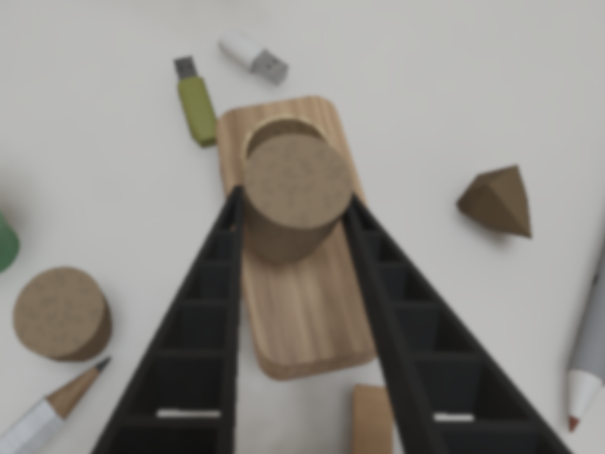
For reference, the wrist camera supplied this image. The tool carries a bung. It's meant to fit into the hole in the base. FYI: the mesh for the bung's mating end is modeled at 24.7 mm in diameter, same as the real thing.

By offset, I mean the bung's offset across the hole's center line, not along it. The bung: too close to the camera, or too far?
Too close
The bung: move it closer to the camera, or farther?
Farther
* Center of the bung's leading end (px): (285, 230)
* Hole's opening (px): (288, 153)
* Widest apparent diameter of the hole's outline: 85 px
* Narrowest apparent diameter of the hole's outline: 73 px
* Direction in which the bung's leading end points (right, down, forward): [-0.06, 0.54, 0.84]
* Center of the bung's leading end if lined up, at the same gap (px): (288, 149)
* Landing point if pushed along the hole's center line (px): (284, 233)
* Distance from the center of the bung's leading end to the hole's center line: 26.1 mm
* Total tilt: 6°
